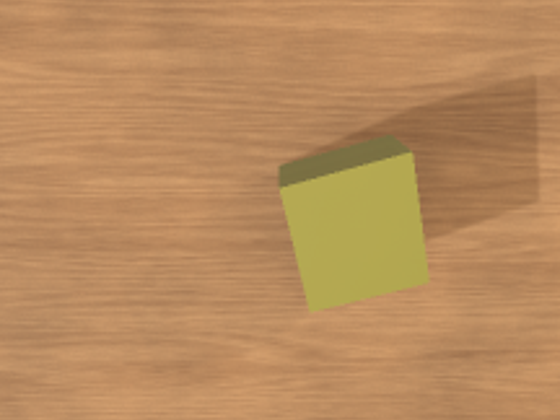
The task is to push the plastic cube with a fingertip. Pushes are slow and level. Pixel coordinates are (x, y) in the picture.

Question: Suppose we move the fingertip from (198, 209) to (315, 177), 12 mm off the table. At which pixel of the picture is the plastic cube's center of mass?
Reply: (350, 221)

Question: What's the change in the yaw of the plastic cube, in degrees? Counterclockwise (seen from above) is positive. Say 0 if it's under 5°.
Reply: -28
